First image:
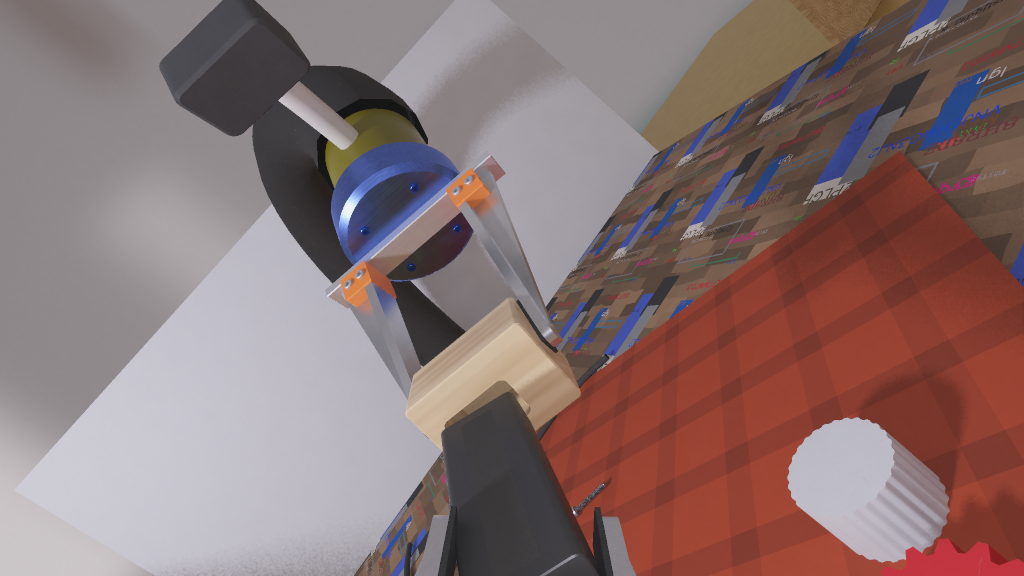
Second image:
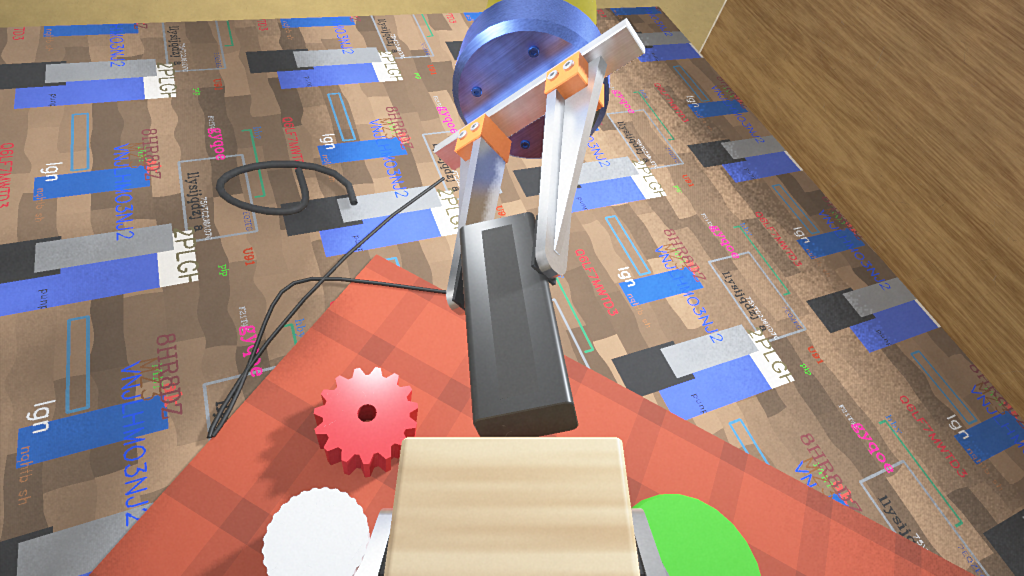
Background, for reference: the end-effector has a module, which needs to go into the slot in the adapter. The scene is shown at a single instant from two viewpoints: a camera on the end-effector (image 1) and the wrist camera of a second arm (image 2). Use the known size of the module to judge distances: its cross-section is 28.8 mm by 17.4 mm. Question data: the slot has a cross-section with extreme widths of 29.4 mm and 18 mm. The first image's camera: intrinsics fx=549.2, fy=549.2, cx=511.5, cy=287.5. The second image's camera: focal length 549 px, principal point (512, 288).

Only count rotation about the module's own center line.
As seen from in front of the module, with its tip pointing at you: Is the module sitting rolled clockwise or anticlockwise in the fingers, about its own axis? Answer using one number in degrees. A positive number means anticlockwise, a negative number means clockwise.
-29
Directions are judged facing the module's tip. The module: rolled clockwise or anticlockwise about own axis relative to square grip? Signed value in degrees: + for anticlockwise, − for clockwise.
-29
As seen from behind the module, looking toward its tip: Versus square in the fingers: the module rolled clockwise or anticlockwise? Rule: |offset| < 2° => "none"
Anticlockwise
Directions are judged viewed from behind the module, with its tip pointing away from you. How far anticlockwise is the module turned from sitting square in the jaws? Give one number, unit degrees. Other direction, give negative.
29
